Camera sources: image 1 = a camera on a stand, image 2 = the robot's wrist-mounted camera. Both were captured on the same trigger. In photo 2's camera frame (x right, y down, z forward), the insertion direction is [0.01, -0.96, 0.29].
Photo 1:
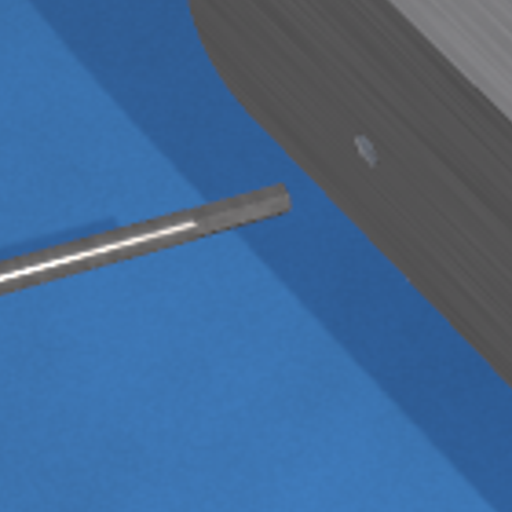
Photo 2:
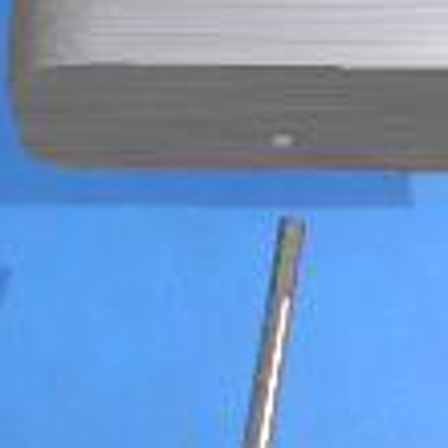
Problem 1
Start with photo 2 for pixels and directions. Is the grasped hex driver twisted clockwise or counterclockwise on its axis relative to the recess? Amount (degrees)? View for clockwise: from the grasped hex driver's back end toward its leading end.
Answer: Hard to tell from this view: somewhere between 30° clockwise and 7° counterclockwise. A closer look or another angle would help.
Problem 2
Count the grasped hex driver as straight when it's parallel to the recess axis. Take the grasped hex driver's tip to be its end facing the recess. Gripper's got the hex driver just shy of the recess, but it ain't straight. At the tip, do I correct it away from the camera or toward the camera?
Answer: Toward
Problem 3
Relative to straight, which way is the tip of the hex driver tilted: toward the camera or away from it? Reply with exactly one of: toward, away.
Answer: away
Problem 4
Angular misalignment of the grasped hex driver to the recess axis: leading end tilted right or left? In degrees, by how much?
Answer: right, 11°
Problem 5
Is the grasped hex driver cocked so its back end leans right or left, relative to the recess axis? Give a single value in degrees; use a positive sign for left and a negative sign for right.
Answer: 11
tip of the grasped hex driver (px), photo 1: [286, 197]
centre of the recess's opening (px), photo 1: [366, 149]
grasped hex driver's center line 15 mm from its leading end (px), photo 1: [141, 238]
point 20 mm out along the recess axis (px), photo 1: [196, 245]
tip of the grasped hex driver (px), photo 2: [292, 219]
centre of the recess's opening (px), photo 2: [285, 140]
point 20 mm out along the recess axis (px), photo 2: [291, 306]
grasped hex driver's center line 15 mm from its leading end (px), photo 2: [273, 343]
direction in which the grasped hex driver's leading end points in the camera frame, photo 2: [0.21, -0.90, 0.38]
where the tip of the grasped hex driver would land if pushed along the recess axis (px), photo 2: [289, 139]
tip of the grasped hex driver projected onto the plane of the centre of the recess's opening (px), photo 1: [369, 151]
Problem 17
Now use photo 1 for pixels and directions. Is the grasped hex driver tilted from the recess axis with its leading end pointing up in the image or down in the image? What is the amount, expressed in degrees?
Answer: down, 13°
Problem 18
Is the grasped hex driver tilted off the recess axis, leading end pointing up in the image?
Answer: no
